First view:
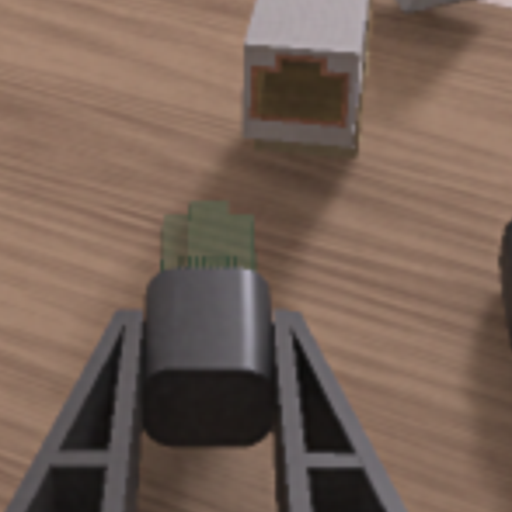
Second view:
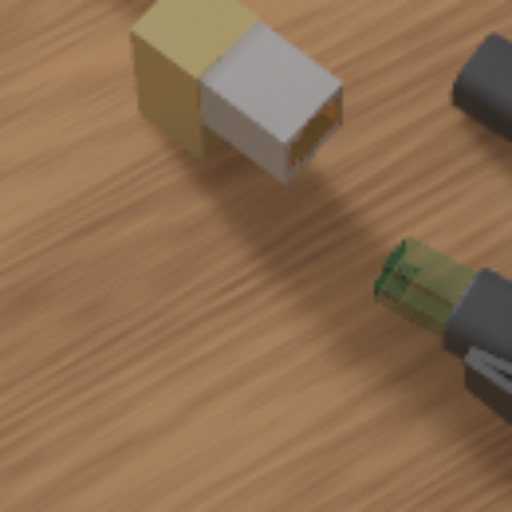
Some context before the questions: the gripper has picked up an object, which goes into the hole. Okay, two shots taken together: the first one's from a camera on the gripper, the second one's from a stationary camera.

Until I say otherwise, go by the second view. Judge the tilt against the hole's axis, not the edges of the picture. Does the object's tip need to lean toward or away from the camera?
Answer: It needs to lean away from the camera.

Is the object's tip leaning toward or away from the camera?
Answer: It's leaning toward the camera.

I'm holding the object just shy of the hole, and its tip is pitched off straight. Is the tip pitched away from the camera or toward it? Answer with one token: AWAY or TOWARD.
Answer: TOWARD

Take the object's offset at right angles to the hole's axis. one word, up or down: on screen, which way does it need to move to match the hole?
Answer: up

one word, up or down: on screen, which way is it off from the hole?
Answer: down

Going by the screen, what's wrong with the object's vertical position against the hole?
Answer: It's low

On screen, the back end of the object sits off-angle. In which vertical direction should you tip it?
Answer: Down

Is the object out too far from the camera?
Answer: Yes
